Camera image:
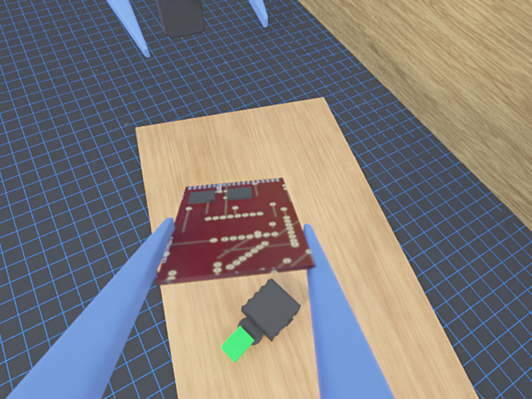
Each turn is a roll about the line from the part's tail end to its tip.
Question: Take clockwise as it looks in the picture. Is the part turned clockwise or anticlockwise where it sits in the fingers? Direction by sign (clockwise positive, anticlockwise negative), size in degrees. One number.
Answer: -6
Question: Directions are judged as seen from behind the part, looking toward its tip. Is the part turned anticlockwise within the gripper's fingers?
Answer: yes
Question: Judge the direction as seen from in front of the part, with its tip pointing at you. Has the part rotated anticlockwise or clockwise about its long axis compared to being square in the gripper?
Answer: clockwise
